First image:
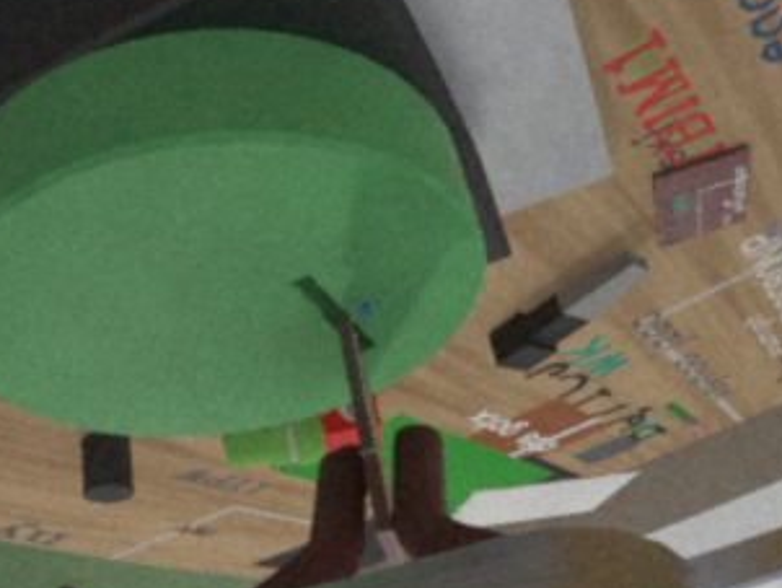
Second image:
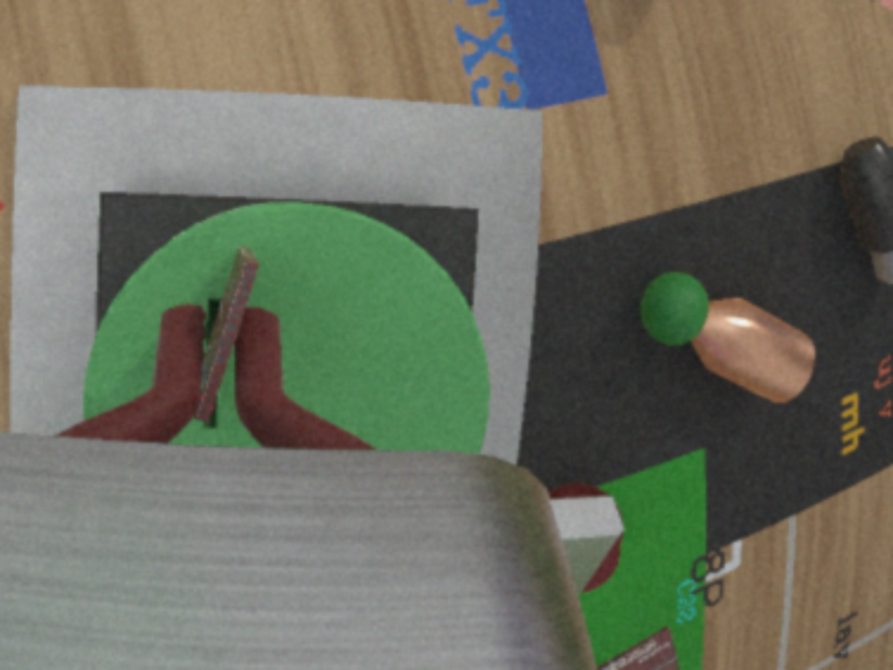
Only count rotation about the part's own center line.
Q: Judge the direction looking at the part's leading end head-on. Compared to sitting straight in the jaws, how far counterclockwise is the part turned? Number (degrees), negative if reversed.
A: 15
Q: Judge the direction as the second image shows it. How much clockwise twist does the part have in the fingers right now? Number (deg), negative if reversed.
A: 15
